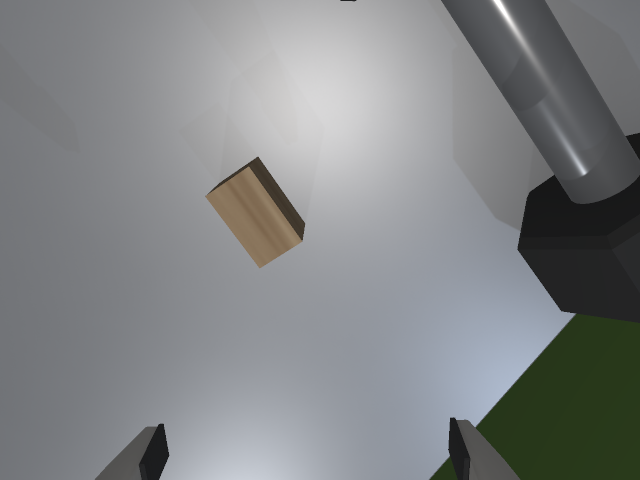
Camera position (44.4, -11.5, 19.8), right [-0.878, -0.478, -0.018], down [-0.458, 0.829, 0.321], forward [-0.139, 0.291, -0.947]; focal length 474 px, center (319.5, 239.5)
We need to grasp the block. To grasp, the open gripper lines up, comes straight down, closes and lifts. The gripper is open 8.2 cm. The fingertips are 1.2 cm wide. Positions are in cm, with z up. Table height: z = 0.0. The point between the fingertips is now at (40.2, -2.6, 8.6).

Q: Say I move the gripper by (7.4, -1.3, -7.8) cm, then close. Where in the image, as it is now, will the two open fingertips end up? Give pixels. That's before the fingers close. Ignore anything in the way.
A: (76, 212) and (272, 205)

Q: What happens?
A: A finger hits the block on the way in.

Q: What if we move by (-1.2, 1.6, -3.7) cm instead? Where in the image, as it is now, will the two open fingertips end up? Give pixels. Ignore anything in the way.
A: (210, 411) and (426, 406)

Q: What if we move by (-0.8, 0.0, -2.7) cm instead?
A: (214, 393) and (450, 387)

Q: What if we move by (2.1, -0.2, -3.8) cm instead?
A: (150, 337) and (377, 330)

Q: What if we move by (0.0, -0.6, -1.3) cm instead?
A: (187, 395) and (449, 389)
